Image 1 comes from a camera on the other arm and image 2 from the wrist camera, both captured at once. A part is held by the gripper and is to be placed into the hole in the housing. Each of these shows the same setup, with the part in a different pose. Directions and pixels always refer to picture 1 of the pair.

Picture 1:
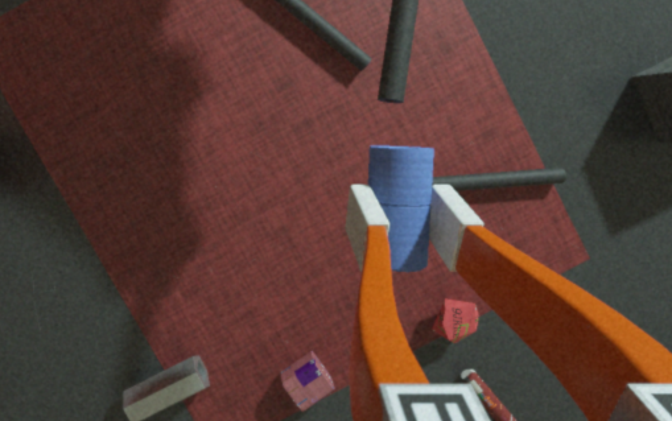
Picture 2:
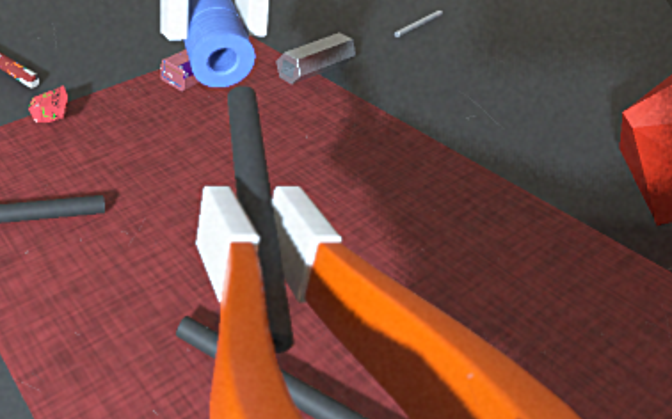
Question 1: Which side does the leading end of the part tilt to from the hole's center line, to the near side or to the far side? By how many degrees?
Near side, 6 degrees

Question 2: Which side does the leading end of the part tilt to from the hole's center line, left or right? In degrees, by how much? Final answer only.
Left, 6 degrees

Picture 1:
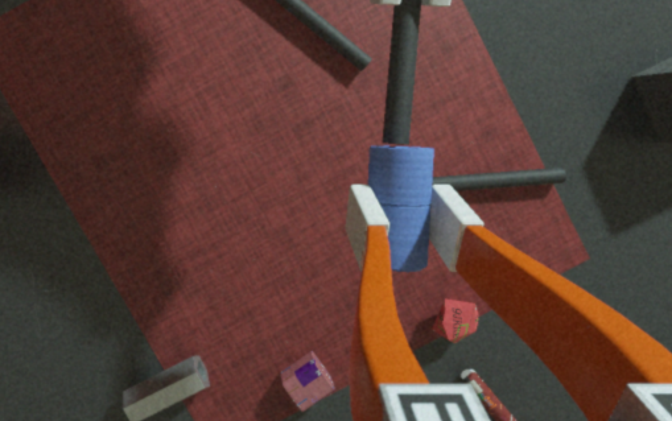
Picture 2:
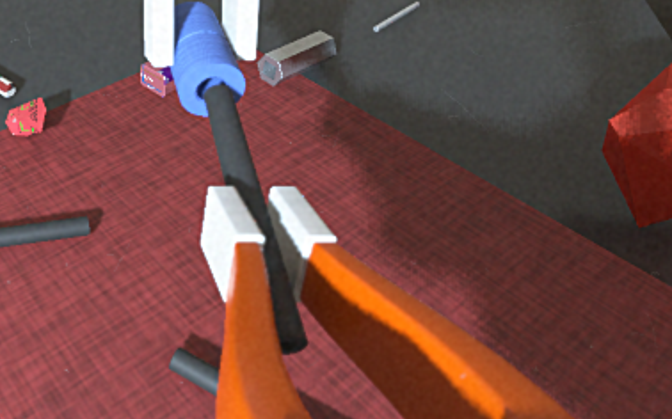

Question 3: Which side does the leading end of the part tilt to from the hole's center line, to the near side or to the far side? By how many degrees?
Near side, 3 degrees

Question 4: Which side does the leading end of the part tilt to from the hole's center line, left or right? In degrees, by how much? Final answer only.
Left, 2 degrees
